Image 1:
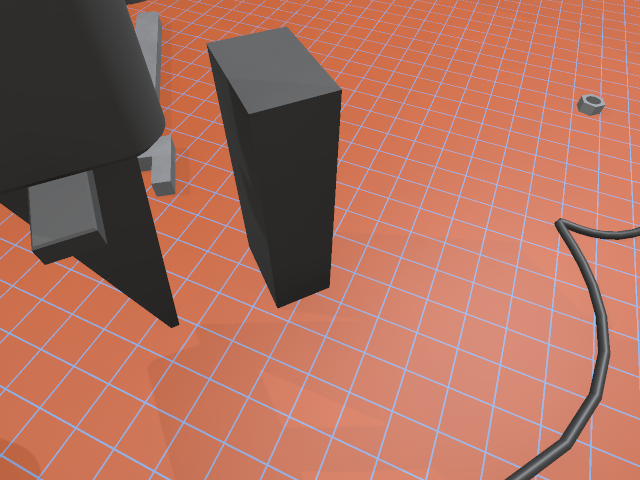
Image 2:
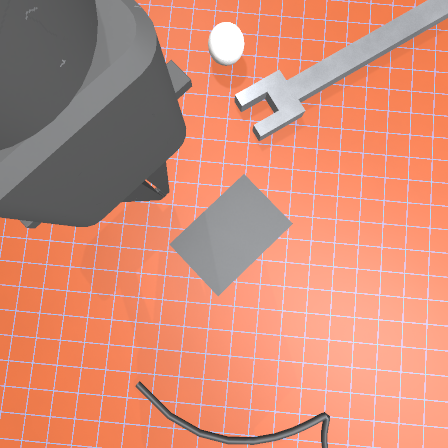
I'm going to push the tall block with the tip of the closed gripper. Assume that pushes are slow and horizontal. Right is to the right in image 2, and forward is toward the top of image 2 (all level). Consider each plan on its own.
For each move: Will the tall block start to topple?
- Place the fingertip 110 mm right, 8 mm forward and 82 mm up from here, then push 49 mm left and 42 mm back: Yes.
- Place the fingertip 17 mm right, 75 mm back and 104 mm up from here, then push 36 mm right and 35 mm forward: Yes.
